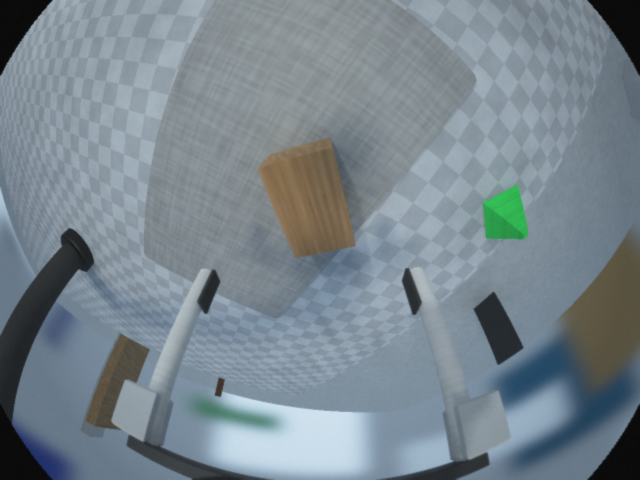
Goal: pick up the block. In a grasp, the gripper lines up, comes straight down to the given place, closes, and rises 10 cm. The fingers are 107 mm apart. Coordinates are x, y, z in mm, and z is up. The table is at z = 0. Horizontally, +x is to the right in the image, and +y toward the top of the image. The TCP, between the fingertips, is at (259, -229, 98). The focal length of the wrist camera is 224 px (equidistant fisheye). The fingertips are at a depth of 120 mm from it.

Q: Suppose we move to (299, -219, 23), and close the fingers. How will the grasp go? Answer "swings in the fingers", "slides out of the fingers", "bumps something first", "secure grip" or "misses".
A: bumps something first

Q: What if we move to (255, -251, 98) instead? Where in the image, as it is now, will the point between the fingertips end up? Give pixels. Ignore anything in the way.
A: (302, 301)

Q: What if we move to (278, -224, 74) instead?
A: (341, 243)
